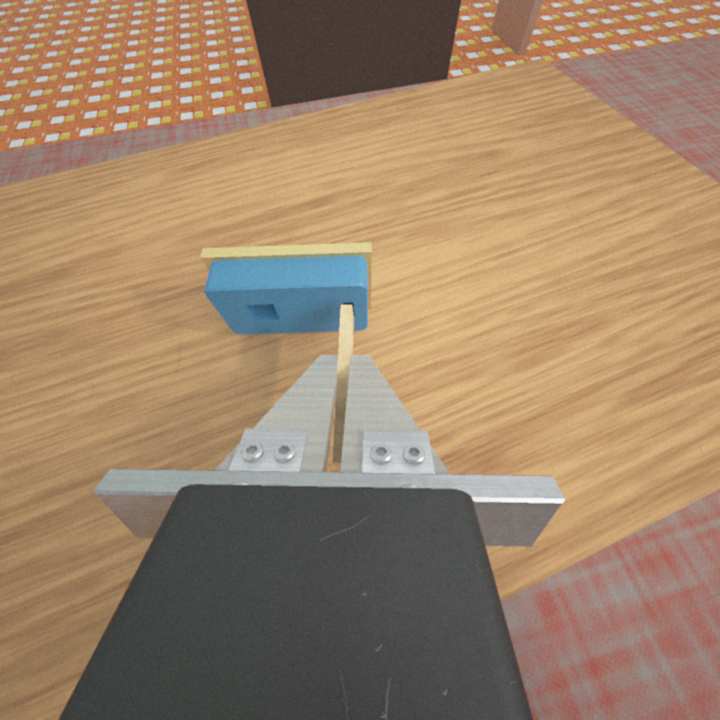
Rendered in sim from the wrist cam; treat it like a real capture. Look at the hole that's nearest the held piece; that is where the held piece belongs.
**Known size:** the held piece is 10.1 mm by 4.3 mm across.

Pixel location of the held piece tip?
(347, 312)
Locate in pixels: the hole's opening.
(348, 309)
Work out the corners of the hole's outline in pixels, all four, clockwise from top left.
(342, 303), (353, 302), (354, 316), (344, 316)
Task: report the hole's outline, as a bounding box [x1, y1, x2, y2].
[342, 302, 354, 316]
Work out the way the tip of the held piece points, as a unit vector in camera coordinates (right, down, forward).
[0.02, -0.90, 0.44]
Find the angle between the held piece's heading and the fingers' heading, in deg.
27.1
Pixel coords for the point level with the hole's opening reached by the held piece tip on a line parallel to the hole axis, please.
(347, 294)
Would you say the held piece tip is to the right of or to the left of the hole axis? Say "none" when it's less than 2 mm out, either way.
none
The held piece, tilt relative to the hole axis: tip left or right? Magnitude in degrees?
2.4 deg right
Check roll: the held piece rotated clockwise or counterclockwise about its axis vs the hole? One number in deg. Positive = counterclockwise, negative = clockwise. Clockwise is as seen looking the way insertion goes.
1.2
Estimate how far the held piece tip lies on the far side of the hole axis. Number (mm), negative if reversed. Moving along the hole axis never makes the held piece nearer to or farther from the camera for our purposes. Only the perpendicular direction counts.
-10.8
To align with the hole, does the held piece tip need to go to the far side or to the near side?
far side
